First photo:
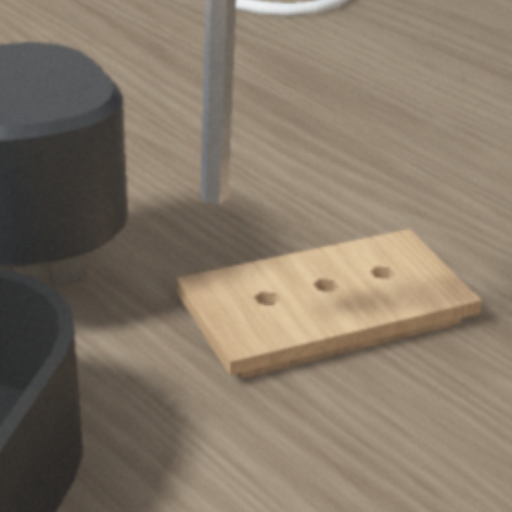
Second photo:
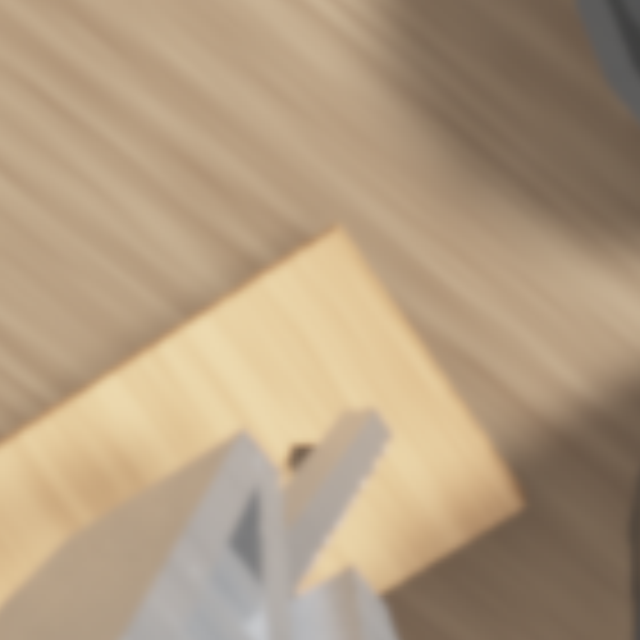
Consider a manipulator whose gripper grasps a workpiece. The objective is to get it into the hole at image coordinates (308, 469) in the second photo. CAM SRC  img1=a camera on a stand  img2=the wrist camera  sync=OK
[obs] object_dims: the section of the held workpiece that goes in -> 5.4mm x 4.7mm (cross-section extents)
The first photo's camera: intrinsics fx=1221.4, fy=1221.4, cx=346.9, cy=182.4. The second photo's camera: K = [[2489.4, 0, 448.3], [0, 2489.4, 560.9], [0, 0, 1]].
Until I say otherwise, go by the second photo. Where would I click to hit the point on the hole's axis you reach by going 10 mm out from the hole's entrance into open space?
[297, 505]
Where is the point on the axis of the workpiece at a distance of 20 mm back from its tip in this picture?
[324, 488]
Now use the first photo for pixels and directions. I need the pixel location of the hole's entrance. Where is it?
[267, 297]
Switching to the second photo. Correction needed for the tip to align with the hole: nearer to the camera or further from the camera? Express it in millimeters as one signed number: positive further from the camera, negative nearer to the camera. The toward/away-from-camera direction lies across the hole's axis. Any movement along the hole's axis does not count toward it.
+16.6
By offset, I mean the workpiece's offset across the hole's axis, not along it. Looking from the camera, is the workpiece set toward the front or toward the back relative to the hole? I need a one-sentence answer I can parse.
It is set toward the front.
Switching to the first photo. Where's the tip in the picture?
[214, 197]
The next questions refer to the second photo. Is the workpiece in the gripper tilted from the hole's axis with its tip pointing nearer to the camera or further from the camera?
further
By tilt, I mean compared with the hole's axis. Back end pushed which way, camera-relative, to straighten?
Away from the camera.
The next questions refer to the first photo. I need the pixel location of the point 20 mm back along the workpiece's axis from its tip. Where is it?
[217, 111]
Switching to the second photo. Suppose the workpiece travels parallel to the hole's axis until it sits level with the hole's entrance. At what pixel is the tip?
[390, 323]
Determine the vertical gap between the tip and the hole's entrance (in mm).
32.0
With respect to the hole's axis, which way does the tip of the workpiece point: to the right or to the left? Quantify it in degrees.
5° right
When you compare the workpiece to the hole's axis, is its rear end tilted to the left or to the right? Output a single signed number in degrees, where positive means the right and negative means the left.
-5
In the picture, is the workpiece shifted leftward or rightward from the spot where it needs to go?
It's shifted rightward.
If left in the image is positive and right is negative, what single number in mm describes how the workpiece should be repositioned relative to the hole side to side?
+3.9 mm
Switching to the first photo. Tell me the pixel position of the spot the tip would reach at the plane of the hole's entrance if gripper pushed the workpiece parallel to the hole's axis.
[214, 333]
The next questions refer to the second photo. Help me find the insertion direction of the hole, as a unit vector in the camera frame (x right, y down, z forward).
[0.05, -0.38, 0.92]
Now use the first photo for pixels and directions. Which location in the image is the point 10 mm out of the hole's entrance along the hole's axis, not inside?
[268, 258]
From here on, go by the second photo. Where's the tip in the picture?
[362, 434]
